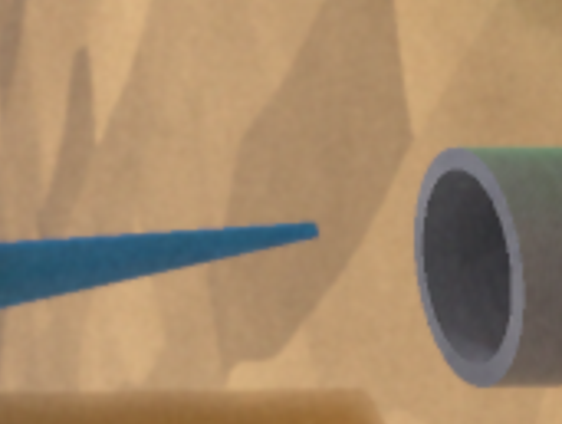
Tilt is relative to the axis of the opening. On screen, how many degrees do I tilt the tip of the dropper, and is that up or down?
7°, down
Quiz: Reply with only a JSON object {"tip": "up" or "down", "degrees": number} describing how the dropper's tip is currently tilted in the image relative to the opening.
{"tip": "up", "degrees": 7}
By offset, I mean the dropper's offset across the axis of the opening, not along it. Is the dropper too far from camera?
Yes
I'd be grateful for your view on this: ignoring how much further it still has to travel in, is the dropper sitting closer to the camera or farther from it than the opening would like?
farther
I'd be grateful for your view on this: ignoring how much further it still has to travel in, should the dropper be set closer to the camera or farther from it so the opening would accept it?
closer
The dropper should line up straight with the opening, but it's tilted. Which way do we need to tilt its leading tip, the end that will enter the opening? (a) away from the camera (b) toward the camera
a
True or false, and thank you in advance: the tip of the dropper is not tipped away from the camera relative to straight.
True
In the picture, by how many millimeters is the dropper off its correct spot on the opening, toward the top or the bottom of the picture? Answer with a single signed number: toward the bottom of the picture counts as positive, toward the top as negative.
-3 mm
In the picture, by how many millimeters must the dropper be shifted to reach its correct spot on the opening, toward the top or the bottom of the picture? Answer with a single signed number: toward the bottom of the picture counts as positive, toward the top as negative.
+3 mm
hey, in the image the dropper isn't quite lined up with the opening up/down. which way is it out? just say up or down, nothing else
up
